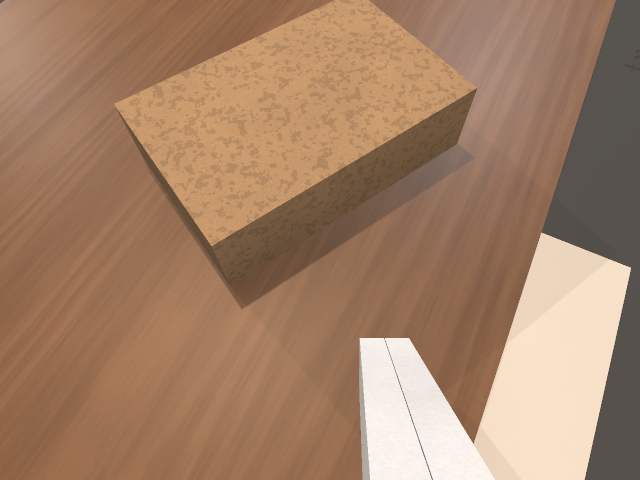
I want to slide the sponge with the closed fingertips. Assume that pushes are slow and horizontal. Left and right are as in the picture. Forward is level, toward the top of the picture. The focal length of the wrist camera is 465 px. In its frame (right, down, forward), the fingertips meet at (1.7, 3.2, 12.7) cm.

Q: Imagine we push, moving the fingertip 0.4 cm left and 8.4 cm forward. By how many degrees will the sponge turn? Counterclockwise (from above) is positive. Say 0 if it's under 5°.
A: 28

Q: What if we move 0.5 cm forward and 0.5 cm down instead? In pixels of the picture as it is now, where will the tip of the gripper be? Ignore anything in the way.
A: (379, 343)
